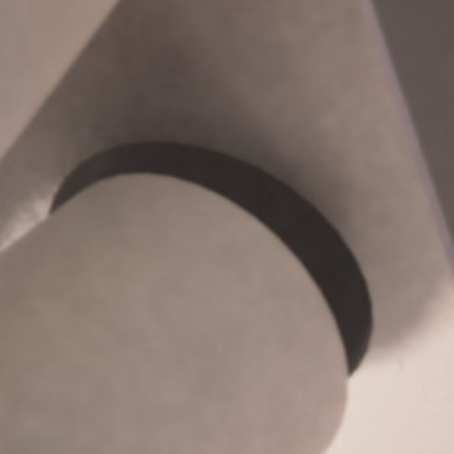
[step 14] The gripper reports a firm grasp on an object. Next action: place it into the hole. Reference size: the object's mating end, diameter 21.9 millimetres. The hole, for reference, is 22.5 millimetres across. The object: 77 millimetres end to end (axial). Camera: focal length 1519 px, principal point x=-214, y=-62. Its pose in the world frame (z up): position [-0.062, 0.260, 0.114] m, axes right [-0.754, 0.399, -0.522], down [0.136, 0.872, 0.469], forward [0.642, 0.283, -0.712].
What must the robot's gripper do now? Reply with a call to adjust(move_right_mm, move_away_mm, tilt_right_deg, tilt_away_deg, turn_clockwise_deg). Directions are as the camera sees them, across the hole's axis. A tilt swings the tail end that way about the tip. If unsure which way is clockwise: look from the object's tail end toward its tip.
adjust(-0.8, 0.2, 13, 4, 0)
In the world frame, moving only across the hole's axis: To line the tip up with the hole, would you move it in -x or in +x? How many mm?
+x, 0.8 mm
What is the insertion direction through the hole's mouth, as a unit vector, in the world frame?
[0.00, 0.00, -1.00]
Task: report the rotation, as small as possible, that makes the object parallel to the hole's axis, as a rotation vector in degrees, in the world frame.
[-11, -8, 0]
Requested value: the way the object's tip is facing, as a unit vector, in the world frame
[-0.14, 0.19, -0.97]
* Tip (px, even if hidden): x=194, y=321
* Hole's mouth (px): x=201, y=279
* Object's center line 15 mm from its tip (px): x=65, y=440
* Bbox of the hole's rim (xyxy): [47, 141, 371, 408]
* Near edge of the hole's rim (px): x=257, y=167
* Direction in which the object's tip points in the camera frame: [0.69, -0.31, 0.66]
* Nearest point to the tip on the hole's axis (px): x=181, y=316
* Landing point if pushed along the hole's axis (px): x=213, y=283
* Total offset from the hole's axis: 0.9 mm
